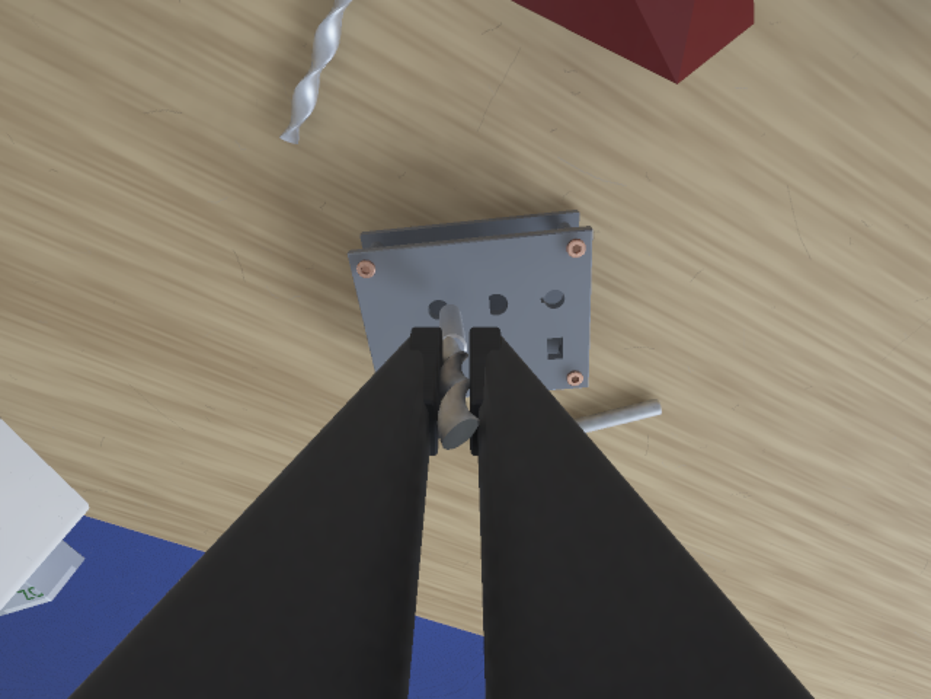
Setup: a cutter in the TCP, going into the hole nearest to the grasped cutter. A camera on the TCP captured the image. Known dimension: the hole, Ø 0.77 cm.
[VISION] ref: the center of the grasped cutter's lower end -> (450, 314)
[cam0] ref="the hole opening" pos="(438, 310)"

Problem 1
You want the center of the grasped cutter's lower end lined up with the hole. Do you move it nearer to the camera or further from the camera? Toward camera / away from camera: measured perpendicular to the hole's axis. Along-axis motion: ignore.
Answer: further

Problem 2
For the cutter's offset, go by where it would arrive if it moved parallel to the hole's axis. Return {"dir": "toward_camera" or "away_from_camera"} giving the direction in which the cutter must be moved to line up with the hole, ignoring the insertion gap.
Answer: {"dir": "away_from_camera"}

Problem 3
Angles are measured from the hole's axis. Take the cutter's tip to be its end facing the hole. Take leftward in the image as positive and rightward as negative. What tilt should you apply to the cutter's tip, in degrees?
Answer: -2°

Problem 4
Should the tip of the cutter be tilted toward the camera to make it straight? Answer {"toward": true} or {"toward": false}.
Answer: {"toward": true}

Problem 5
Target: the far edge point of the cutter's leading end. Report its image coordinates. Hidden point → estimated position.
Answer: (449, 322)

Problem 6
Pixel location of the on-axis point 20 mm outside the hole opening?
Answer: (435, 337)

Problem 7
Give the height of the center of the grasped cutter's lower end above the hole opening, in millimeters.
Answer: 7.7 mm

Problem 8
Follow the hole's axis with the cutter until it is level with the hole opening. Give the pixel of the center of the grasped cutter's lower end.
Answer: (450, 304)

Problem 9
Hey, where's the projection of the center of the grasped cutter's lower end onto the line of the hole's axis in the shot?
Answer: (437, 319)

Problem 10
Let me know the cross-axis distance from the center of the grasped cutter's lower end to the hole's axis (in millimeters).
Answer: 4.7 mm
